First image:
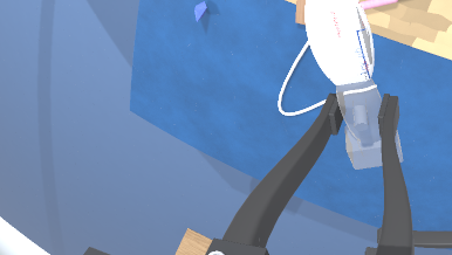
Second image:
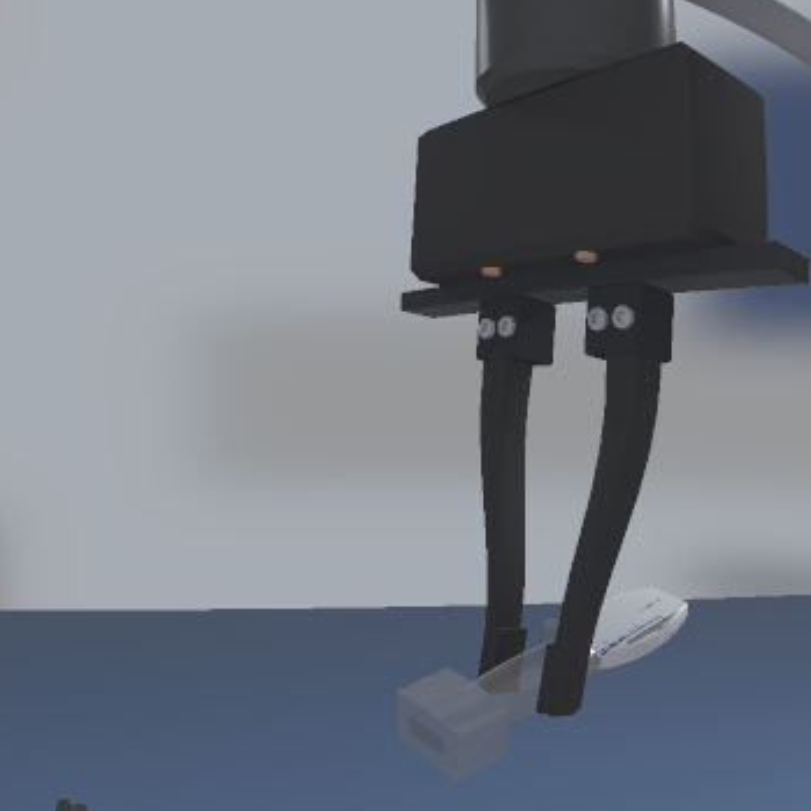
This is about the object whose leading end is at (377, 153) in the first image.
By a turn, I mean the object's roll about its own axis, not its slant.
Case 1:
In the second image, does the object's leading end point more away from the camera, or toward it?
toward
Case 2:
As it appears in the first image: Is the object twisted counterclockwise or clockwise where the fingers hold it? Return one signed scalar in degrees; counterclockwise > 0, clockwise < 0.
12.5
